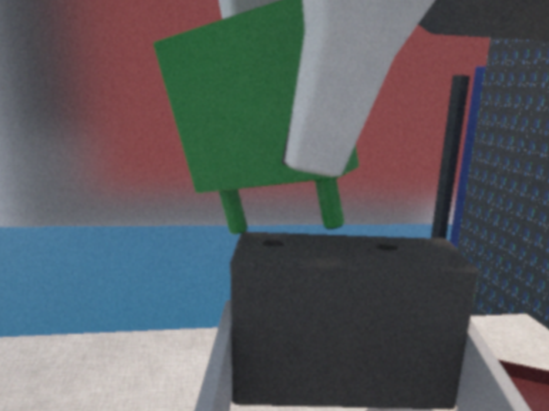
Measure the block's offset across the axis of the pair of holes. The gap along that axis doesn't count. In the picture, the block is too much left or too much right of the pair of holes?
Too much left

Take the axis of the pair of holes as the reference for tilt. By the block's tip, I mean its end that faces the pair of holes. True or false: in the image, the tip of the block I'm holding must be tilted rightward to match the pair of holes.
False

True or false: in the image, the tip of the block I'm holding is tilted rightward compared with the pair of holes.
True

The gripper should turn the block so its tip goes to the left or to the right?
So the tip goes to the left.
